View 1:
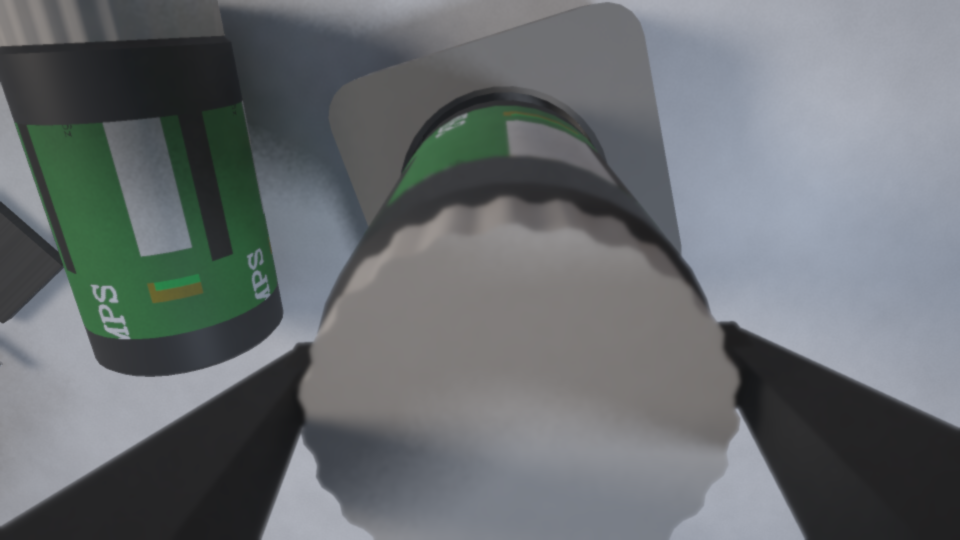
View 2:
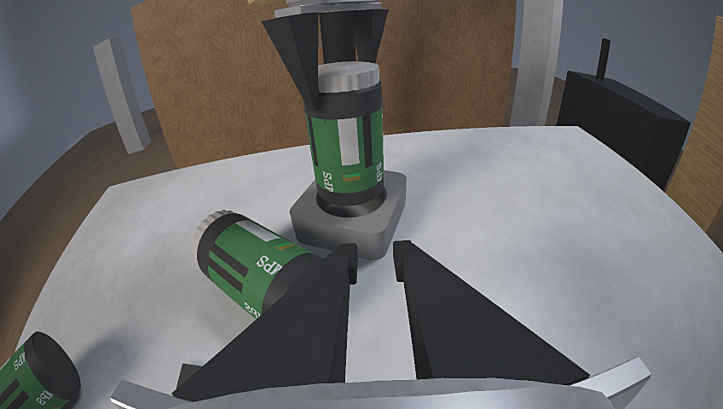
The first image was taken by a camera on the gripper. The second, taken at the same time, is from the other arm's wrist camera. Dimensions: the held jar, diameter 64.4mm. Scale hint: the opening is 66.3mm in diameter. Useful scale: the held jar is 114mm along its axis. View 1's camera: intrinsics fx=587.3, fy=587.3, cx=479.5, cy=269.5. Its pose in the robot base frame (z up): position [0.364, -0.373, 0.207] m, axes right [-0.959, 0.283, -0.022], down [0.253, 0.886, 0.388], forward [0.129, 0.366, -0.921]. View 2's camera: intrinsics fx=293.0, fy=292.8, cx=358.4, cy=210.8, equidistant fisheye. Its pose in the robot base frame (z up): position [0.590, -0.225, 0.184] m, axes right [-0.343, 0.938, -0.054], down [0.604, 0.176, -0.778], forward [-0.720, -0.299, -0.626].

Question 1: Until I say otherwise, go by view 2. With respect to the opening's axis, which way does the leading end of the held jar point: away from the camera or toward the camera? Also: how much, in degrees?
0°
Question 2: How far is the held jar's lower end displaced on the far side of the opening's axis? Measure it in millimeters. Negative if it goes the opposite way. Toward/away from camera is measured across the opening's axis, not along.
0.0
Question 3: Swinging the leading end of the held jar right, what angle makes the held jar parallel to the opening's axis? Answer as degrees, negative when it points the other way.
0
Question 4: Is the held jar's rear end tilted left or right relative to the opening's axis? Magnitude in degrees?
0°
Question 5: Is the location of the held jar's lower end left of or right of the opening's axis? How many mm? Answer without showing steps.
Left, 0.1 mm
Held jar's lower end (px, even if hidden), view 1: [504, 203]
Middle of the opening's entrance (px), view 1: [504, 195]
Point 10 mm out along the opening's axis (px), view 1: [505, 204]
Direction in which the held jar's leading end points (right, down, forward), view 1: [0.02, -0.38, 0.92]
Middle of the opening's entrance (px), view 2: [351, 194]
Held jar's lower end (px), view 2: [350, 186]
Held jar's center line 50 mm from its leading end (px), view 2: [346, 139]
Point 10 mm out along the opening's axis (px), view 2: [350, 186]
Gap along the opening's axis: 9.4 mm
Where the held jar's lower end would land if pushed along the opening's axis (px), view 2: [351, 194]
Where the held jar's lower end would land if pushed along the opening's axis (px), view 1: [504, 195]
